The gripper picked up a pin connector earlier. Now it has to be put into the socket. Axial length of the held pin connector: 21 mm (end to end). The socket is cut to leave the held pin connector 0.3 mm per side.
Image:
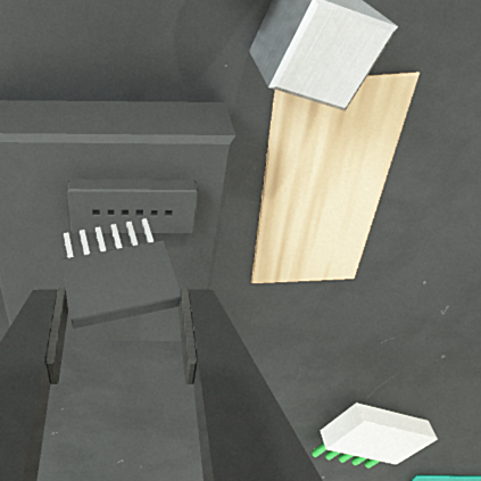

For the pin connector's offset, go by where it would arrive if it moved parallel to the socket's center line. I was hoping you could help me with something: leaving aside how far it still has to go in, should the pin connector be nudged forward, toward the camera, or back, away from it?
back
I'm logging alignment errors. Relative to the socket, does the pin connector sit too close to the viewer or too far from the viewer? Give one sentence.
It sits too close to the viewer.
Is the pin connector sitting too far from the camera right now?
No
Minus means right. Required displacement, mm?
-6 mm
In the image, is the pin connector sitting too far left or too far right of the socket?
Left
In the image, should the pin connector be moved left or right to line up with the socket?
Right
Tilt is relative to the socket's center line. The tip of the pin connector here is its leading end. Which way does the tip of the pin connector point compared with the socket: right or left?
Left
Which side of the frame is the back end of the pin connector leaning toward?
Right
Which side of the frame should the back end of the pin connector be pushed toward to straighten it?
Left
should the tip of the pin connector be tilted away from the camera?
yes
